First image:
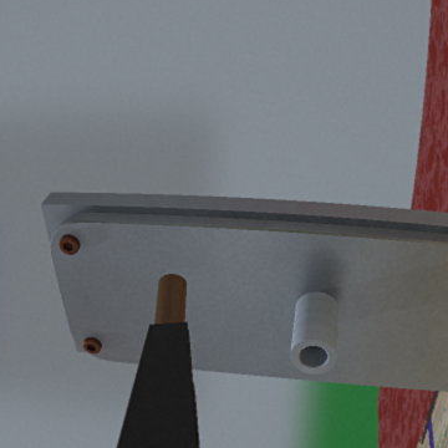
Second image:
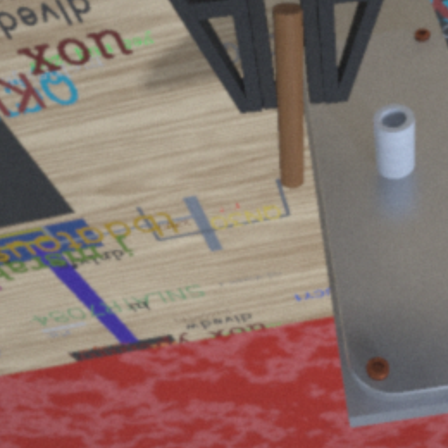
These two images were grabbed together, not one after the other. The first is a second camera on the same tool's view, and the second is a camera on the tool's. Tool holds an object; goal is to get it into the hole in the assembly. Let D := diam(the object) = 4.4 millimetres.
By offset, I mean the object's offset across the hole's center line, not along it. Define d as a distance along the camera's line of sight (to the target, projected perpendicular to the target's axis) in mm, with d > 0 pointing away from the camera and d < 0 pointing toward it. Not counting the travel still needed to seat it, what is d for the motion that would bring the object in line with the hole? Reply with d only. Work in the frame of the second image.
23.4
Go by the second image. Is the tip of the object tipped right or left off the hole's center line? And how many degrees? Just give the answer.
8° left
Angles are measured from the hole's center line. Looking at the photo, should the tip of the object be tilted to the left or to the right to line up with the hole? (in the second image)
To the right.
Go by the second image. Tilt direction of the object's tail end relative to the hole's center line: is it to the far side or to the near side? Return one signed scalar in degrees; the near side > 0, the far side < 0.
-10
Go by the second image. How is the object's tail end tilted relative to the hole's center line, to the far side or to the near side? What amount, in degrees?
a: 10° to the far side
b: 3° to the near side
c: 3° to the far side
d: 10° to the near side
a
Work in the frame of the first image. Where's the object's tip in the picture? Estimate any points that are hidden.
(172,284)
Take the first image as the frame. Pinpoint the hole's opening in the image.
(313,357)
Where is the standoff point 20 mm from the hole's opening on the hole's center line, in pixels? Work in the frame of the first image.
(305,442)
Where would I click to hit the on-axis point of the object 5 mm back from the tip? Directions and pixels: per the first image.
(170,308)
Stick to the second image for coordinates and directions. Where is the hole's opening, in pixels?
(393,118)
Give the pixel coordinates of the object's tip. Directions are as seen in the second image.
(292,180)
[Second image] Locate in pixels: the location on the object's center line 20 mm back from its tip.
(289,78)
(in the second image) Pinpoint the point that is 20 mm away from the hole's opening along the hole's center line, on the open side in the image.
(390,36)
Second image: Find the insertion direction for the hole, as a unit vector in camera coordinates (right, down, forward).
[0.14, 0.54, 0.83]
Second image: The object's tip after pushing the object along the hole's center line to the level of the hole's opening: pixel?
(300,215)
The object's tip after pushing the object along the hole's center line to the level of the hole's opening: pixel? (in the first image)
(186,247)
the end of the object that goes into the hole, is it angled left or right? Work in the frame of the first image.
left
